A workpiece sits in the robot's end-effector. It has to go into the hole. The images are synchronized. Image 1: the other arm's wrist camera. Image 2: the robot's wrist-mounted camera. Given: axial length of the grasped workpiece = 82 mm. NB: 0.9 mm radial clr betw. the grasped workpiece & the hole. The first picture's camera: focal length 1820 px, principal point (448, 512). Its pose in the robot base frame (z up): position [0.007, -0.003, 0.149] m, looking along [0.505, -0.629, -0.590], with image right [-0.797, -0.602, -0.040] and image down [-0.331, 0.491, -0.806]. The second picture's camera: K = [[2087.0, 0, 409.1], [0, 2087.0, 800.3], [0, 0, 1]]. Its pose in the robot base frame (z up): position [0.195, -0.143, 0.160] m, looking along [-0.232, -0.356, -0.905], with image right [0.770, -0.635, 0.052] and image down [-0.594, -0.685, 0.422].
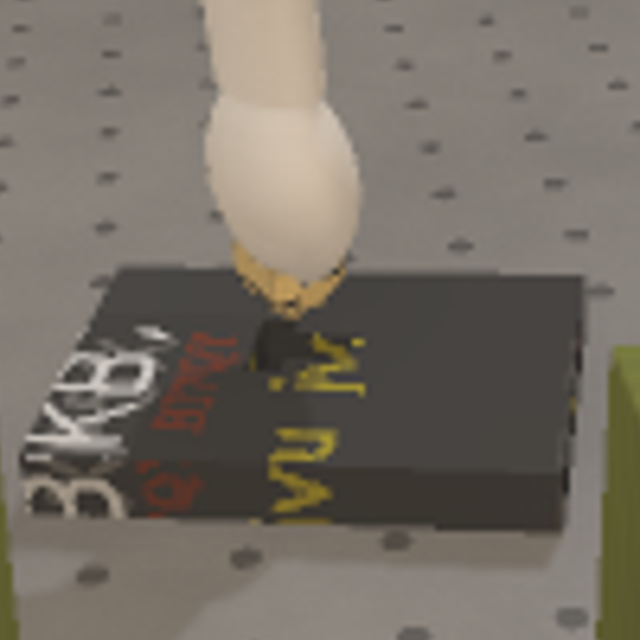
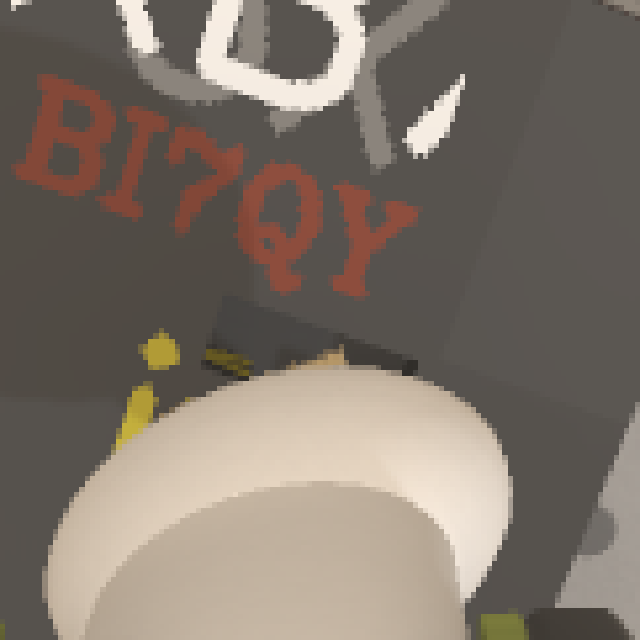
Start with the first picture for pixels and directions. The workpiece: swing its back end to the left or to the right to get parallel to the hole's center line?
right
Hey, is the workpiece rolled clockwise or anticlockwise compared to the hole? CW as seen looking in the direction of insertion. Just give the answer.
anticlockwise
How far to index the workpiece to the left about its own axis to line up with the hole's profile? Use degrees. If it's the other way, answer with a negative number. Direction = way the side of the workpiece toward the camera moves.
+39
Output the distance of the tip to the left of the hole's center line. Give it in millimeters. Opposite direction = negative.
0
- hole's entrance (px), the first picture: (302, 346)
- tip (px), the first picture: (300, 307)
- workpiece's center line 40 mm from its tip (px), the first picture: (265, 49)
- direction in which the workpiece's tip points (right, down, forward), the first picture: [0.07, 0.79, 0.61]
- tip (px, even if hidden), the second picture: (286, 453)
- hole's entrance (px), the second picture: (290, 423)
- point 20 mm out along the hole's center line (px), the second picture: (290, 503)
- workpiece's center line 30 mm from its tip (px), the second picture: (273, 579)
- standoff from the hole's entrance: 7 mm
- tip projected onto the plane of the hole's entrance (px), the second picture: (286, 427)
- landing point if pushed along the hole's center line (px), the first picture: (304, 347)
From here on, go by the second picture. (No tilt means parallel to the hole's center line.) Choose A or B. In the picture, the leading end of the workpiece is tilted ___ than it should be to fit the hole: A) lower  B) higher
A
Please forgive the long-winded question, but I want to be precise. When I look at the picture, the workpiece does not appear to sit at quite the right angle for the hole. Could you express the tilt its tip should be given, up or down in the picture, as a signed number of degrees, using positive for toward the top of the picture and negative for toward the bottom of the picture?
+2°
